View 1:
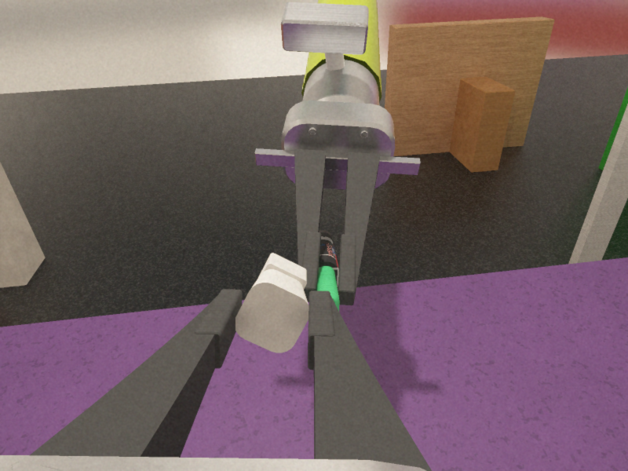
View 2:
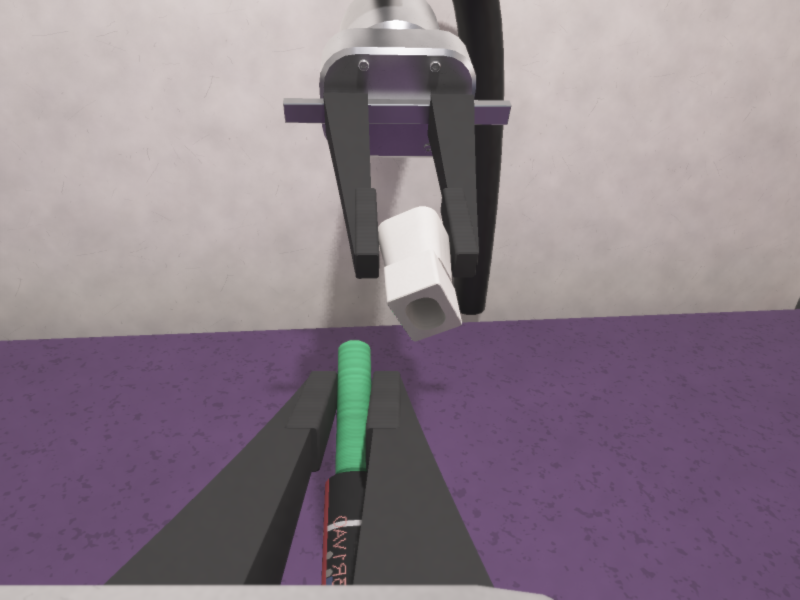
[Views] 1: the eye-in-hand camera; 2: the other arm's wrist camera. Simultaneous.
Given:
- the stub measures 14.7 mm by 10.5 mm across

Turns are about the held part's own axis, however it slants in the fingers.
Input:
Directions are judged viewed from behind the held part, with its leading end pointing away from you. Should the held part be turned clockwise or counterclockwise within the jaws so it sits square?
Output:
Counterclockwise
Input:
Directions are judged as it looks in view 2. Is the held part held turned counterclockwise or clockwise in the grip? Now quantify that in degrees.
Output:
27° counterclockwise
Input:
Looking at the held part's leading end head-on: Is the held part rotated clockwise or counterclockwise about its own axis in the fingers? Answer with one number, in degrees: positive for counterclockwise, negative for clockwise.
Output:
27
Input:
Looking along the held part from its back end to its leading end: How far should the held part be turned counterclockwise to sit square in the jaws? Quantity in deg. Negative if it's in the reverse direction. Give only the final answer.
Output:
27
